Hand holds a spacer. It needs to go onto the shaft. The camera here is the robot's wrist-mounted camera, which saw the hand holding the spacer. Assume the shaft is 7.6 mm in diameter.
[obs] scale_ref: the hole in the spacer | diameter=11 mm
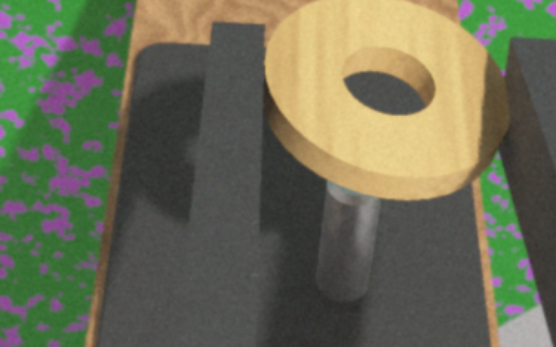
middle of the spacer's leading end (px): (380, 104)
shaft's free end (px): (355, 180)
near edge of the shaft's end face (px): (353, 195)
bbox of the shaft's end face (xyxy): [334, 165, 376, 195]
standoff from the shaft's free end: 24 mm
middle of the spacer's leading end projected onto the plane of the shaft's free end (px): (360, 240)
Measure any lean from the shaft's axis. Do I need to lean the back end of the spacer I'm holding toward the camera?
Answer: No.
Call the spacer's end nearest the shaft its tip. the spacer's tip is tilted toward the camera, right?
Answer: no
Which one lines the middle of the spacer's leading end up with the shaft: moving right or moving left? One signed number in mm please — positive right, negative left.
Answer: -2
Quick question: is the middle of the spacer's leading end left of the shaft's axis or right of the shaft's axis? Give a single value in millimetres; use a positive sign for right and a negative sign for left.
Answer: 2
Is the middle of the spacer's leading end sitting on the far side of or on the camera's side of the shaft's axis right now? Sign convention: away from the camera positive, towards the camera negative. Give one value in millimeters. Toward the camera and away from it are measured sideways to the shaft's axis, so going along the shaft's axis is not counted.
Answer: -11
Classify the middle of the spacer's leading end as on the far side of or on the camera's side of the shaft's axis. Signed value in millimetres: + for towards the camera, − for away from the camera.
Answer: 11
